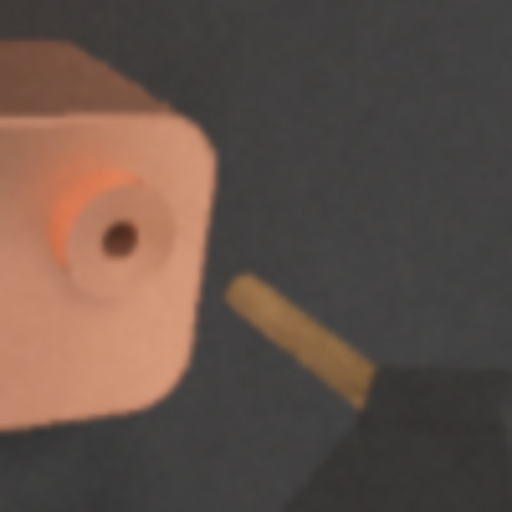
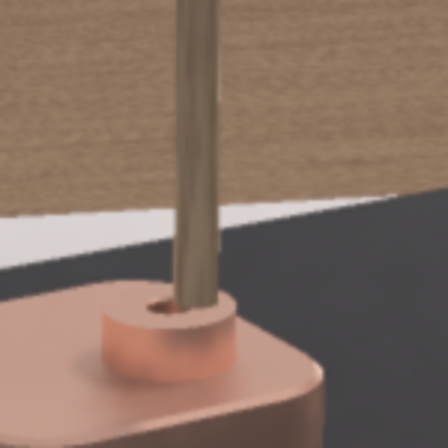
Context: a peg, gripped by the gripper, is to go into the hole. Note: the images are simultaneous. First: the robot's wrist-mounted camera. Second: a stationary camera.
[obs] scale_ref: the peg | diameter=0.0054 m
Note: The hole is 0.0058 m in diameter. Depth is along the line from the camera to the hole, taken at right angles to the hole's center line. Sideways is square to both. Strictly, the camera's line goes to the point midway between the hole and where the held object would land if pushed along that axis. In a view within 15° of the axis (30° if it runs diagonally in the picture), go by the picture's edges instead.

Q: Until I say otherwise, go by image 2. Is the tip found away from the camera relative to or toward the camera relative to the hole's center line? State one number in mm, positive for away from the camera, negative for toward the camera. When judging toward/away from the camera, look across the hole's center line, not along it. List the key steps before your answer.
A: Image 2: tip at (195, 301), hole at (168, 305)
Image 1: tip at (244, 292), hole at (121, 241)
Let g be the gap along the axis, d the offset away from image 2's camera, and s the offset to the right in image 2
s ≈ 3.4 mm
In image 2 it looks 0.4 mm out along the axis: 0.94 g + 0.33 d = 0.4
In image 1 it looks 18.6 mm out along the axis: 0.53 g - 0.83 d - 0.14 s = 18.6
Solving: g = 6.9 mm, d = -18.6 mm
Answer: -18.6
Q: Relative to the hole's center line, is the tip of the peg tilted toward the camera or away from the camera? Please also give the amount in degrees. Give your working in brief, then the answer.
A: If it were straight, the peg would be seen about 71° from end-on
It's seen about 72° from end-on
Its rear end leans 72 - 71 = 1° away from the camera, so its tip points toward the camera
Answer: 1° toward
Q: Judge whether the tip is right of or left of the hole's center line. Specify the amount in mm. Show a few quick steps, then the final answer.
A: Tip at (195, 301), hole at (168, 305)
Gap along the axis ≈ 7.0 mm
Pushed straight in, it lands at (196, 356)
Its miss has a component of 27.1 px right
Scale that way ≈ 8.01 px/mm
Offset = 27.1 / 8.01 = 3.4 mm
Answer: 3.4 mm right
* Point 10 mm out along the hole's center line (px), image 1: (150, 267)
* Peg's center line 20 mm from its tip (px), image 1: (311, 344)
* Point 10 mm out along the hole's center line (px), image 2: (167, 231)
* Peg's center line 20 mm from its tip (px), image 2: (197, 142)
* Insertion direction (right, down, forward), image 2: [0.02, 0.97, 0.25]
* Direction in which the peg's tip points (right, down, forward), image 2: [0.01, 0.97, 0.23]
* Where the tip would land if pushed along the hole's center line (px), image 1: (222, 274)
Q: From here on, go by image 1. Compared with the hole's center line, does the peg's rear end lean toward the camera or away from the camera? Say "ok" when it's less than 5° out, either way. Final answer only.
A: ok
